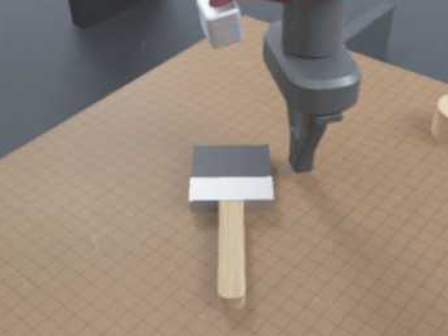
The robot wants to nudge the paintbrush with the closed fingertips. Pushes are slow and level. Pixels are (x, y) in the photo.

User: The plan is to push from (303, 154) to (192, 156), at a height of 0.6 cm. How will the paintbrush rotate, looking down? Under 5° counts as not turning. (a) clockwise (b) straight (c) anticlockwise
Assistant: c

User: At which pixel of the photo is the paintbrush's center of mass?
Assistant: (231, 199)

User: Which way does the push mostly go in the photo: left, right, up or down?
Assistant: left
